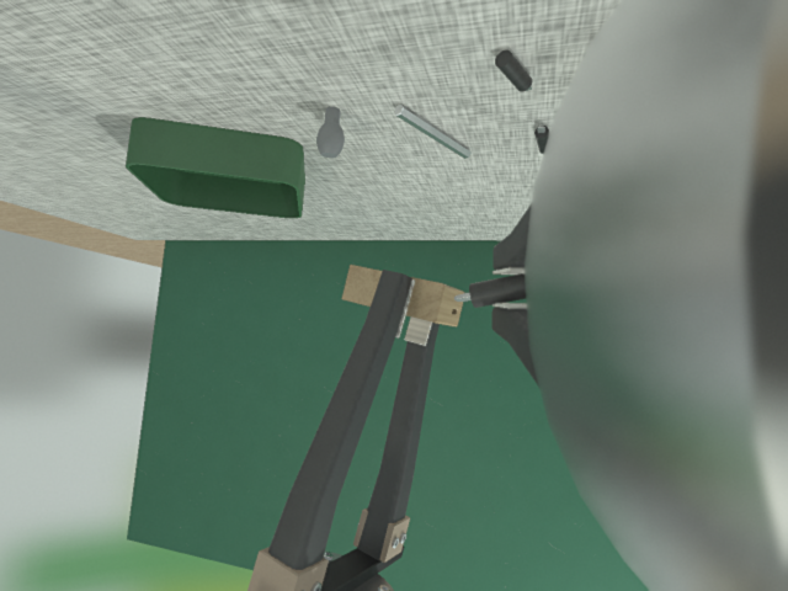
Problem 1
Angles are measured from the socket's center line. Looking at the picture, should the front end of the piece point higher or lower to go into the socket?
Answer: higher

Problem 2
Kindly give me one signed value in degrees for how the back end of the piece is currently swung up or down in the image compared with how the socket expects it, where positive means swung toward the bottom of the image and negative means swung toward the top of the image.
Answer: -22°

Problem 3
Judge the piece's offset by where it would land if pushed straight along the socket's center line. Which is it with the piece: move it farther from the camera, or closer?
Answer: Move it farther from the camera, 23 mm.

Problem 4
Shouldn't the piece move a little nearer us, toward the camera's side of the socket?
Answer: No

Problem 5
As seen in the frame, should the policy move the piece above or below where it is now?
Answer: Below

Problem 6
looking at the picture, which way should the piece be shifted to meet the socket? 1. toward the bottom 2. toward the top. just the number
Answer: 1

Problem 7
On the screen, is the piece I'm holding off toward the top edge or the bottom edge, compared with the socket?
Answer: top
